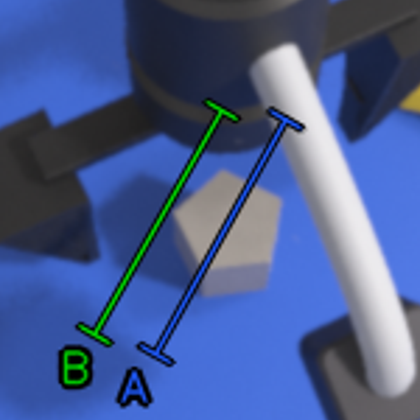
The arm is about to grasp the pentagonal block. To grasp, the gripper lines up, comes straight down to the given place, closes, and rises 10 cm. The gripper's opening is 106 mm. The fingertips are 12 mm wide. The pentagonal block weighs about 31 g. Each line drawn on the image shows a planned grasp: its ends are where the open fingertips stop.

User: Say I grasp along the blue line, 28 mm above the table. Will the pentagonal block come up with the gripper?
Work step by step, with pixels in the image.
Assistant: Open fingertips: (155, 354) and (285, 119)
Way in: clear.
The fingers overlap it by 4 mm from their tips.
Width at the pads: 38 mm
Once gripped, the pads press on it head-on.
Weight: about 31 g
Center of mass: (229, 237), 1 mm horizontally from the middle of where it's gripped
The pads can hold that.
Answer: Yes.
